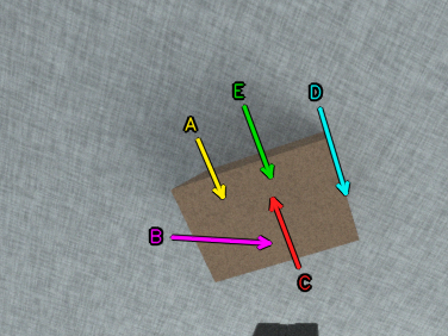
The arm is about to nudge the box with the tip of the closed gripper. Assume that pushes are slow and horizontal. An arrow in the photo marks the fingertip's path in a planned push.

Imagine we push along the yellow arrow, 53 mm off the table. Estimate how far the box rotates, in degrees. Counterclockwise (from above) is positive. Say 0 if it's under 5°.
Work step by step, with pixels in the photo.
The push goes from (198, 139) to (222, 196).
In the photo, it goes mostly down.
The center of mass is at (274, 202). Projected to the push's height, it's at (270, 209).
The push's line passes left of the center of mass.
Pushing down, left of the center of mass, turns it counterclockwise.
Answer: 19
